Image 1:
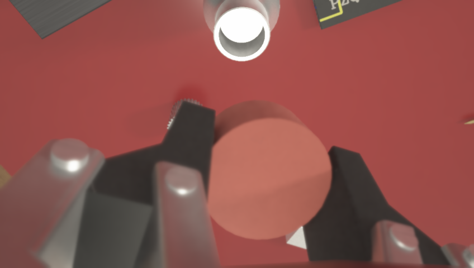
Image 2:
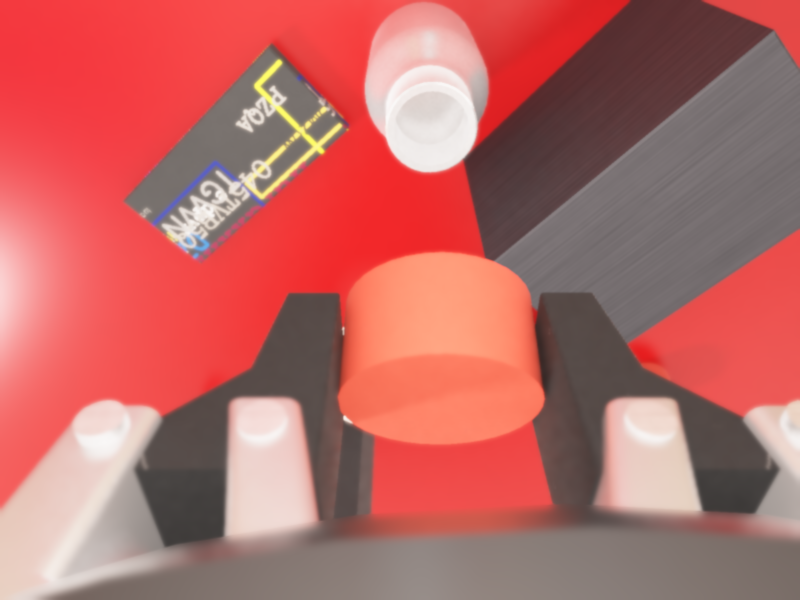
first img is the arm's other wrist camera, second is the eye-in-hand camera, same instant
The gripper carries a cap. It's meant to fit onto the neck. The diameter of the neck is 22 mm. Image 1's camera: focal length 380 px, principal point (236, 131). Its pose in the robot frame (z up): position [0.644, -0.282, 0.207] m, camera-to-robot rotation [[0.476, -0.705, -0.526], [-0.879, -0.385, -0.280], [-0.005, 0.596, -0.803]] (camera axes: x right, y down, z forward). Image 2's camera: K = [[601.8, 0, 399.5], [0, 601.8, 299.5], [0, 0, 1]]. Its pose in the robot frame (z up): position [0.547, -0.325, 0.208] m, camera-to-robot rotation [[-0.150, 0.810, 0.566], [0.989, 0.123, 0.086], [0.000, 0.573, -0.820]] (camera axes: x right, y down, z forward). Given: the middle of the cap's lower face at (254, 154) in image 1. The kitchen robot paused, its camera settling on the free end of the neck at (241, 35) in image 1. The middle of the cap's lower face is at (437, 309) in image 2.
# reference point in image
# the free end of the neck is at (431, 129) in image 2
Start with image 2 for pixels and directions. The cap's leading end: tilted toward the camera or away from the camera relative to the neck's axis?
Toward
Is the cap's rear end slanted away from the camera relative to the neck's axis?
Yes
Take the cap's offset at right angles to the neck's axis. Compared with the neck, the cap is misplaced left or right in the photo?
Left
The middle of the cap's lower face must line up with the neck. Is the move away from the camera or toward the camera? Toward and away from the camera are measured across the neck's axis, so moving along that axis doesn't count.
Toward
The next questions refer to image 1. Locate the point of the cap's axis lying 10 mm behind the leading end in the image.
(262, 172)
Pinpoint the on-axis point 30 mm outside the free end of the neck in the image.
(242, 72)
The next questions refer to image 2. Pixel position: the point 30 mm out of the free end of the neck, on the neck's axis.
(438, 181)
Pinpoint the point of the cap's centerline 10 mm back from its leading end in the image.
(439, 371)
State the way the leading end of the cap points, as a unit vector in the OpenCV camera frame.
[0.02, -0.82, 0.58]
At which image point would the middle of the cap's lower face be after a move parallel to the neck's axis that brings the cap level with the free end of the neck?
(422, 135)
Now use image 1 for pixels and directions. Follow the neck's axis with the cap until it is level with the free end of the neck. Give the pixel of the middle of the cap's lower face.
(248, 34)
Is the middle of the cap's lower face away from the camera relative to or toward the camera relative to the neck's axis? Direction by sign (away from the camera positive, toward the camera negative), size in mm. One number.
-0.4
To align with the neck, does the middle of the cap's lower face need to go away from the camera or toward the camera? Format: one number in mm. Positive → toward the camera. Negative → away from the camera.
-0.4
